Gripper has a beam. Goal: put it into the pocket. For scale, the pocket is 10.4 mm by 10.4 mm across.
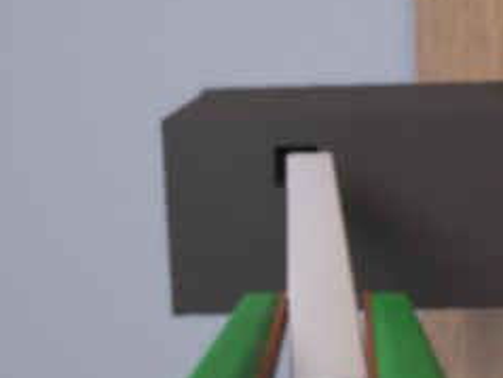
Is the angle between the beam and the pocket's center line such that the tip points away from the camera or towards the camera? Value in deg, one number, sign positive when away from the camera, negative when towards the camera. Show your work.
Tip at (310, 173)
50 mm back along its center line: (325, 350)
If it were straight, that would be at (285, 286)
The difference has a component of 57.8 px away from the camera
At about 6.77 px/mm, that's 57.8 / 6.77 = 8.5 mm
Its back end leans asin(8.5 / 50) = 10° that way, so its tip points towards the camera
Answer: -10
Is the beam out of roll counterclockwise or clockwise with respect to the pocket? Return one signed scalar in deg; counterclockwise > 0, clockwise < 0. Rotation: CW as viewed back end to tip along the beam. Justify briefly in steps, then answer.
Across its tip, its midline runs from (288, 174) to (332, 172)
Matched to the pocket, that would run from (288, 175) to (332, 172)
So it's rolled about 1° clockwise
Answer: -1
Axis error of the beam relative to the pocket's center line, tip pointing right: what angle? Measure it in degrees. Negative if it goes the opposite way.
-9
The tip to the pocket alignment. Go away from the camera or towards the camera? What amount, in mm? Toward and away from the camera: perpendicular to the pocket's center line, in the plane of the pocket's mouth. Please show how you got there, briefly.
Tip at (310, 173), pocket at (295, 166)
Gap along the axis ≈ 8.9 mm
Pushed straight in, it lands at (312, 162)
Its miss has a component of 8.3 px towards the camera
Scale that way ≈ 4.03 px/mm
Offset = 8.3 / 4.03 = 2.1 mm
Answer: away, 2.1 mm
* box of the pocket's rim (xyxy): [273, 144, 317, 187]
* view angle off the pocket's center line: 18°
